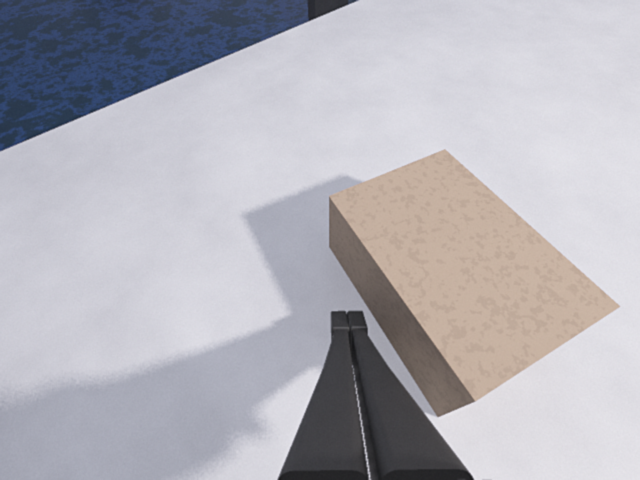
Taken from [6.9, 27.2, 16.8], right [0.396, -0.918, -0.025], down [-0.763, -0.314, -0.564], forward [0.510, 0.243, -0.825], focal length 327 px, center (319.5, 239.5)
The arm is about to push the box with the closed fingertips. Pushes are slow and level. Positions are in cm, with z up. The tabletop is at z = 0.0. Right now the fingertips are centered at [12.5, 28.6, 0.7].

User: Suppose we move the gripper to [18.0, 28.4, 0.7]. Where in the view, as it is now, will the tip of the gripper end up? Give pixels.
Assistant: [382, 244]

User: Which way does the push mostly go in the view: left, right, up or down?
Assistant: up

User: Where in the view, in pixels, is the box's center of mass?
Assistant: [441, 270]

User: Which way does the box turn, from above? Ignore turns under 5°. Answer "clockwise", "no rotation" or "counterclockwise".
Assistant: clockwise
